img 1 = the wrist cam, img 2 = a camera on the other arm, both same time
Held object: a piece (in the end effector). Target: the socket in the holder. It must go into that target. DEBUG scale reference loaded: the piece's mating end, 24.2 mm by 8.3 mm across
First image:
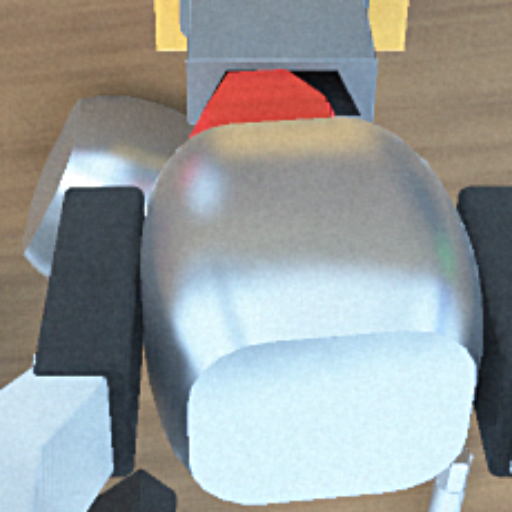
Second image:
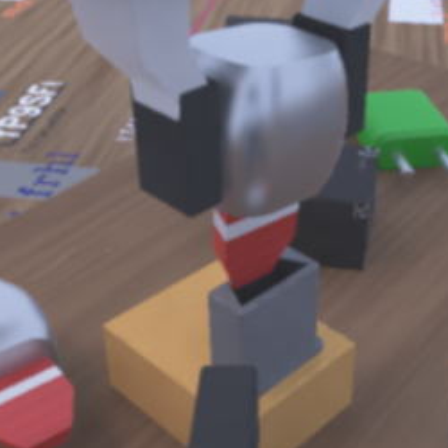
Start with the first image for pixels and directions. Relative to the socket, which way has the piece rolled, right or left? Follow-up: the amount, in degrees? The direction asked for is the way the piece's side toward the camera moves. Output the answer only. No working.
0 degrees

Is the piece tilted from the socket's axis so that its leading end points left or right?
left

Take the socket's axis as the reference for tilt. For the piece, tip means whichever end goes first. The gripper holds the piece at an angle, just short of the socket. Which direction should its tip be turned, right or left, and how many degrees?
Right, 6 degrees

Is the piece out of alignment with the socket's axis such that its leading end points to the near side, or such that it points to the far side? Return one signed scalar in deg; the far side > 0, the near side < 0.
0

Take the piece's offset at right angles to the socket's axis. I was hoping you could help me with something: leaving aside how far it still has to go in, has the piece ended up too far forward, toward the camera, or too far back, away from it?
forward

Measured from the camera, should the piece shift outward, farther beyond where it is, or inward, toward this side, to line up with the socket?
Outward
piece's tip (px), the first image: [256, 82]
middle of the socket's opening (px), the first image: [281, 93]
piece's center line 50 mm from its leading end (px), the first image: [315, 346]
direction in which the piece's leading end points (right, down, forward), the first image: [-0.10, -0.49, 0.86]
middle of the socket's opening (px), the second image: [264, 277]
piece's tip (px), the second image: [246, 276]
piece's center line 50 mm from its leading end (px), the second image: [260, 86]
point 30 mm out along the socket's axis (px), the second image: [264, 173]
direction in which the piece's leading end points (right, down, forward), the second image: [-0.09, 0.89, 0.45]
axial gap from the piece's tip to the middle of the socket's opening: 0.8 mm
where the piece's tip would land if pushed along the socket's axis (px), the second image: [246, 279]
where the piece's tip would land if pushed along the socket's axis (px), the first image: [256, 79]

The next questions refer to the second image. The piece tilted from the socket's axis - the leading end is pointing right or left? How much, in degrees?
left, 4 degrees

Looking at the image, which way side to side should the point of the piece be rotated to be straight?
Right
